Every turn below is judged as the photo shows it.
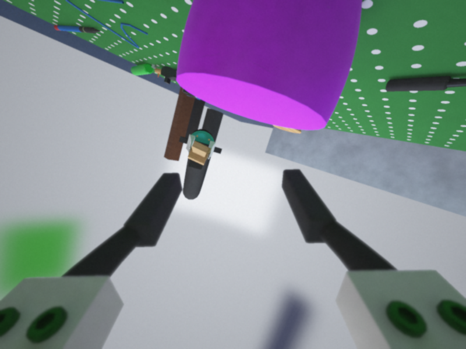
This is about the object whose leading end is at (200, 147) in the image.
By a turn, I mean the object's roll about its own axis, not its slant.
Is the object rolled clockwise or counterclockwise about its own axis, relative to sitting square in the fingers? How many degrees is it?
10° clockwise
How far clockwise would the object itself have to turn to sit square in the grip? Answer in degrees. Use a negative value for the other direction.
-10
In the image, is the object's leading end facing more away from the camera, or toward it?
toward
